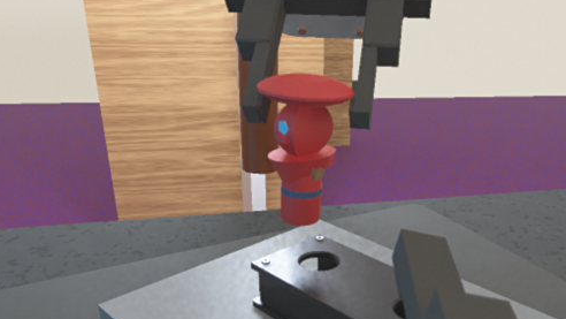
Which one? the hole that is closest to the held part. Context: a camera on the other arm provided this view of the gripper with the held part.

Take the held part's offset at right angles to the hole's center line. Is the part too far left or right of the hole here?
left
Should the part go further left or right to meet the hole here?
right
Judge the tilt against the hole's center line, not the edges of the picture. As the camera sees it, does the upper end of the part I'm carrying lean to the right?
Yes
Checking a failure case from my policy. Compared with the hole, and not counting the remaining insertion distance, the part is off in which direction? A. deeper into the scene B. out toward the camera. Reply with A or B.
A
